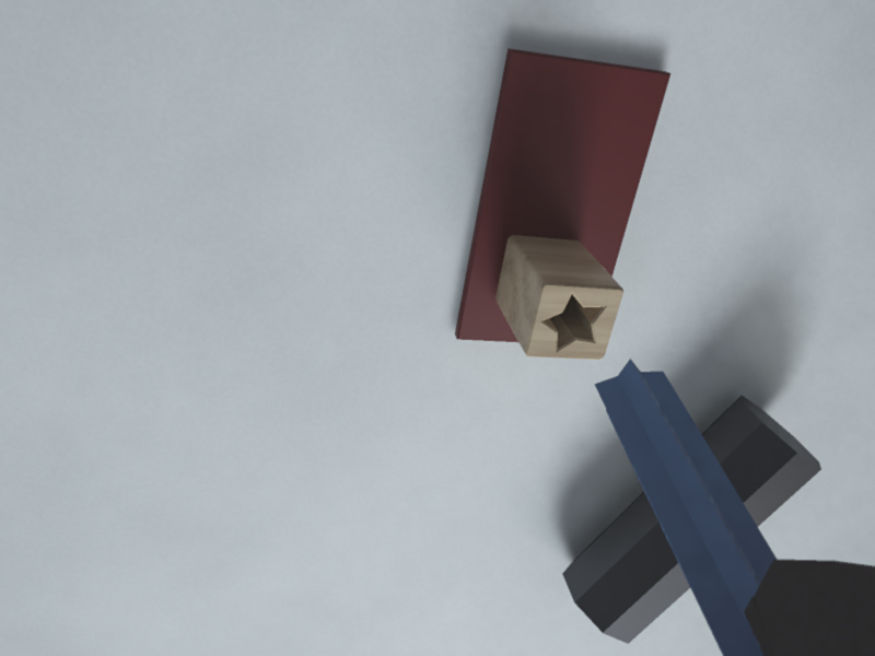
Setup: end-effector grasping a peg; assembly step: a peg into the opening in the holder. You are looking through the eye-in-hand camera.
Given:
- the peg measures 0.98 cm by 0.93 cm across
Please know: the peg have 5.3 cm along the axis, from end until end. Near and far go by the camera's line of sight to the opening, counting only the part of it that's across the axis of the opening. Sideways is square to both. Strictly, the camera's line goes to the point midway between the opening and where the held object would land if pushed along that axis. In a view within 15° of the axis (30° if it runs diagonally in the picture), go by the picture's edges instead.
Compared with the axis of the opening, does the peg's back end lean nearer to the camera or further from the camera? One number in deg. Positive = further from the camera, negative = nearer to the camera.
6.1

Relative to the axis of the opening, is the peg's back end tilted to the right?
No

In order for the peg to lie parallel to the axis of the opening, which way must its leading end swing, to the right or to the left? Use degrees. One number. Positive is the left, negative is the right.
6.1

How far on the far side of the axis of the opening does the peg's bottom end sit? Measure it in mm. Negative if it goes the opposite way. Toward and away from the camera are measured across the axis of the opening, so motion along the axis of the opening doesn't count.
-2.7

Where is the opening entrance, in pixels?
(574, 323)

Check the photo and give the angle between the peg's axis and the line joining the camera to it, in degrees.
47.8°

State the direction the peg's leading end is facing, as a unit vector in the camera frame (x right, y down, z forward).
[-0.15, -0.60, 0.78]

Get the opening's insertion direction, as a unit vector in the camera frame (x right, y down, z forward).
[-0.17, -0.48, 0.86]

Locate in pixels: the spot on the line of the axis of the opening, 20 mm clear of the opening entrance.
(621, 388)

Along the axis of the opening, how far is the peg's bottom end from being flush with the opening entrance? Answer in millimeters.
22.8 mm

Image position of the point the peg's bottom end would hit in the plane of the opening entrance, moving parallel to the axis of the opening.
(572, 308)

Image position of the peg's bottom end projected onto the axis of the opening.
(628, 399)
